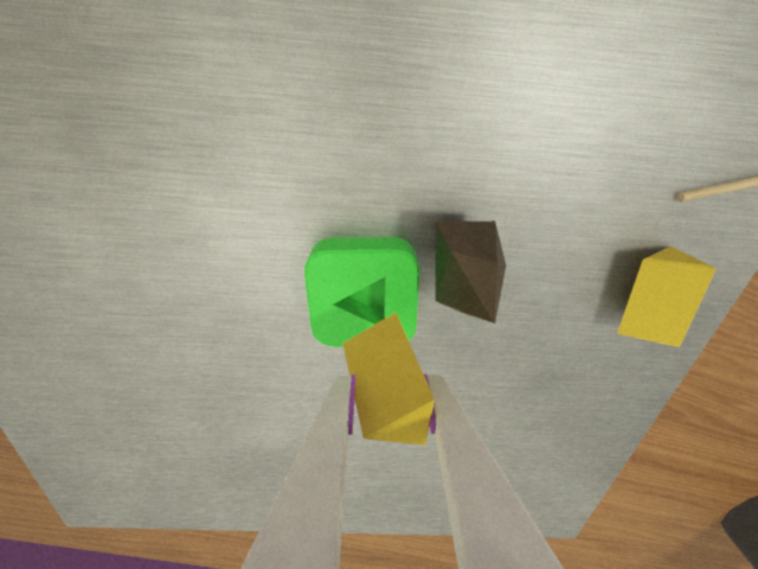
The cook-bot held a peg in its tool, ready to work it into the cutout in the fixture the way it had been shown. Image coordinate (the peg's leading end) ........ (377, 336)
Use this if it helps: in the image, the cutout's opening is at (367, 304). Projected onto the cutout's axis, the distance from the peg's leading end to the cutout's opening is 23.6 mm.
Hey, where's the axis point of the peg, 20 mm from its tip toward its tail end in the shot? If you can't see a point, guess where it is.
(388, 370)
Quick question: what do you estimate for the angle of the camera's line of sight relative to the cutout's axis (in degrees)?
32
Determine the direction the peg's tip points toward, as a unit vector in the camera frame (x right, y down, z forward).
[-0.24, -0.57, 0.79]
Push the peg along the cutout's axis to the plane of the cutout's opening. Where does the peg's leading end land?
(376, 308)
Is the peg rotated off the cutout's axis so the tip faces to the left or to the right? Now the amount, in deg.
13 degrees left
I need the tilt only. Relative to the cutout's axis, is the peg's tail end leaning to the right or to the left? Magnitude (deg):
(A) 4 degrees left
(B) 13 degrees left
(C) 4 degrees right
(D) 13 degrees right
D
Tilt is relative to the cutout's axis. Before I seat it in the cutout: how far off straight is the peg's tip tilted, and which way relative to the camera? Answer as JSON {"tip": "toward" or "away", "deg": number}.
{"tip": "toward", "deg": 7}
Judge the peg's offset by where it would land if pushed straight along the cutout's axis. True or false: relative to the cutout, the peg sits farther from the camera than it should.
True
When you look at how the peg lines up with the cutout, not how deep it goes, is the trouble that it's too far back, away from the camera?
Yes
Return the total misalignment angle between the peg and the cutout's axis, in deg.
15
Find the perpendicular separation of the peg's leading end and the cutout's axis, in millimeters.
5
